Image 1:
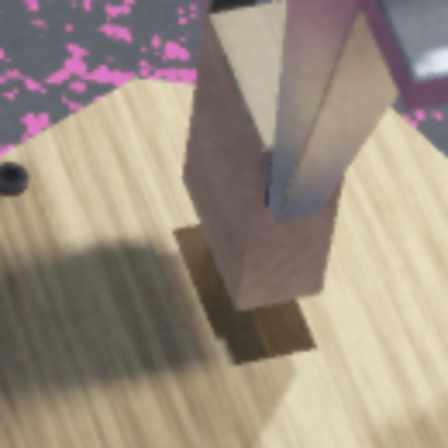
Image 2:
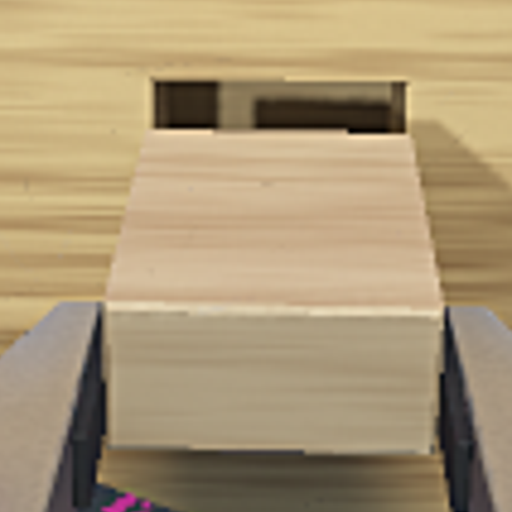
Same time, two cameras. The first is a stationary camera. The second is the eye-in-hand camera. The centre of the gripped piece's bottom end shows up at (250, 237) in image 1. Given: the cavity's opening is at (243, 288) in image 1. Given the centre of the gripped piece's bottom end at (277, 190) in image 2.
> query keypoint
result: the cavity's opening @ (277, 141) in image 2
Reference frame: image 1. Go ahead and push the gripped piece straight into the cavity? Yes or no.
Yes. It's lined up and straight, so slide it straight in.
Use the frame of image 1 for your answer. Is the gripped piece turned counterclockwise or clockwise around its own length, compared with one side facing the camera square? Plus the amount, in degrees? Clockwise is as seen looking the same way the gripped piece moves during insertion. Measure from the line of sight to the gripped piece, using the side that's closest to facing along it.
25.5° counterclockwise
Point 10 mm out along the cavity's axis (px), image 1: (251, 244)
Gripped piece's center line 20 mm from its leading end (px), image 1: (265, 145)
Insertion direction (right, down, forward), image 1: [-0.02, 0.55, 0.83]
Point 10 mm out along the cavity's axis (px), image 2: (277, 180)
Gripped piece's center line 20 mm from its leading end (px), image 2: (274, 287)
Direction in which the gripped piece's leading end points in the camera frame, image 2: [0.02, -0.31, 0.95]
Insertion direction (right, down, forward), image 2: [0.02, -0.31, 0.95]
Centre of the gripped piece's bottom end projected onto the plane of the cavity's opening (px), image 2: (277, 144)
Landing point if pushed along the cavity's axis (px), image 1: (241, 288)
